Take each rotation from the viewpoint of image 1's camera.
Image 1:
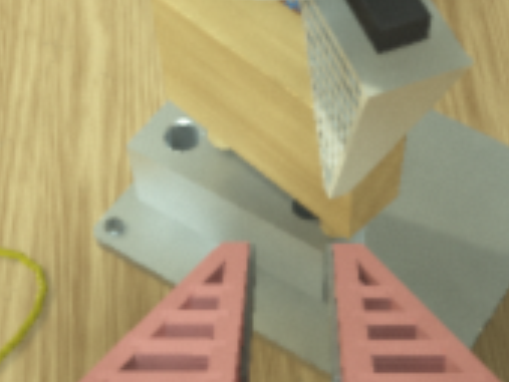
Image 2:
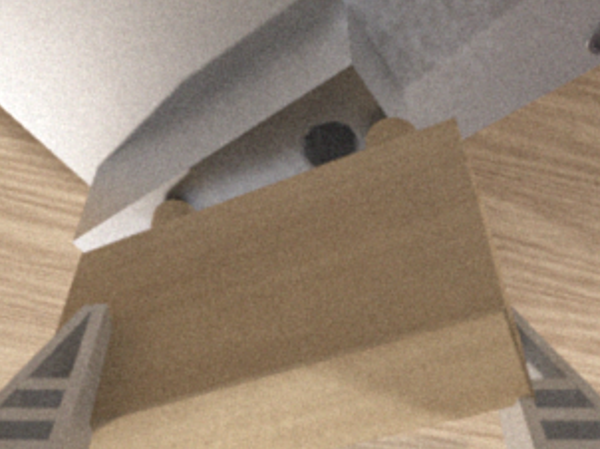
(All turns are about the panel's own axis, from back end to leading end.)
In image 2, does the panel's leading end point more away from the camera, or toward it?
Away

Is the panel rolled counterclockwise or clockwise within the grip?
Counterclockwise

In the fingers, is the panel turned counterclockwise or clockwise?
Counterclockwise
